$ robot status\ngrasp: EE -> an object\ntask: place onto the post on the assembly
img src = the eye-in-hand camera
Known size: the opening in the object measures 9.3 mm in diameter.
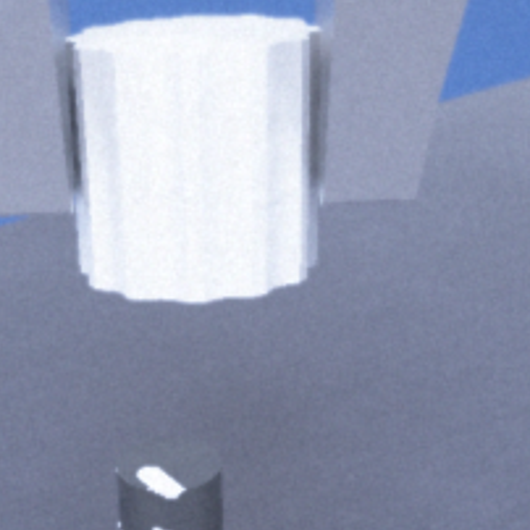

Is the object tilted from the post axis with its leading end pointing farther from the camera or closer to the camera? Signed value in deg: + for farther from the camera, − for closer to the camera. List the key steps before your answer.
Leading end at (198, 266)
10 mm back along its center line: (194, 131)
If it were straight, that would be at (195, 136)
The difference has a component of 5.8 px farther from the camera
At about 4.52 px/mm, that's 5.8 / 4.52 = 1.3 mm
Its back end leans asin(1.3 / 10) = 7° that way, so its leading end points closer to the camera
Answer: -7

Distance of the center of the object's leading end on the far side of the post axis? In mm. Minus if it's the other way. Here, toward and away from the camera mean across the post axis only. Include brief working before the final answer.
Leading end at (198, 266), post at (168, 463)
Gap along the axis ≈ 15.8 mm
Pushed straight on, it lands at (202, 442)
Its miss has a component of 19.7 px farther from the camera
Scale that way ≈ 5.99 px/mm
Offset = 19.7 / 5.99 = 3.3 mm
Answer: 3.3
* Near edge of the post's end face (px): (169, 491)
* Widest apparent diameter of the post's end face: 105 px
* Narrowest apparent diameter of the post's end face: 54 px
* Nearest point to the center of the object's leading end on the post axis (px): (161, 285)
